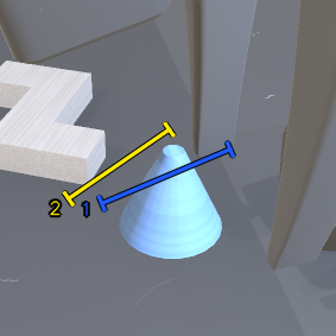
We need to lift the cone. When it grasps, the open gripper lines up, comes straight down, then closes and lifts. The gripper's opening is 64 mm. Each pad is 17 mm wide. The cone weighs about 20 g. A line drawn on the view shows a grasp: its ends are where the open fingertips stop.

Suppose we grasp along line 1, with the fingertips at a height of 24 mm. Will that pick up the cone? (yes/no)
yes
